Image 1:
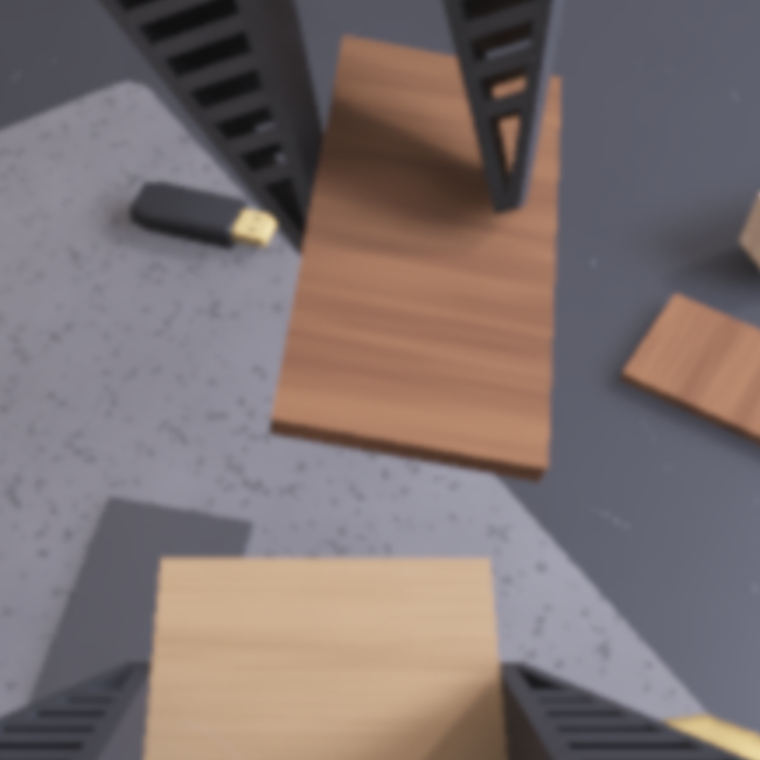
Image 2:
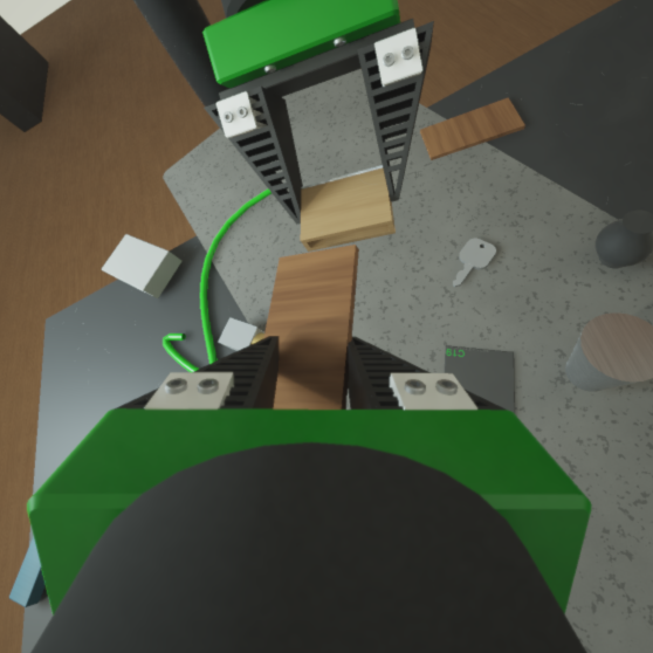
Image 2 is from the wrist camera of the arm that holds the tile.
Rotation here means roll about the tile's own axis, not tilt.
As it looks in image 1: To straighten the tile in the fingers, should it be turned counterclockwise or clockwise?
Counterclockwise
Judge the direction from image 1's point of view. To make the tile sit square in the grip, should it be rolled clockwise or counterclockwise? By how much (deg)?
28.6° counterclockwise
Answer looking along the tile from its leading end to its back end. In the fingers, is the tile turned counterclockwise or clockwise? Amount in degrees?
28.6° clockwise
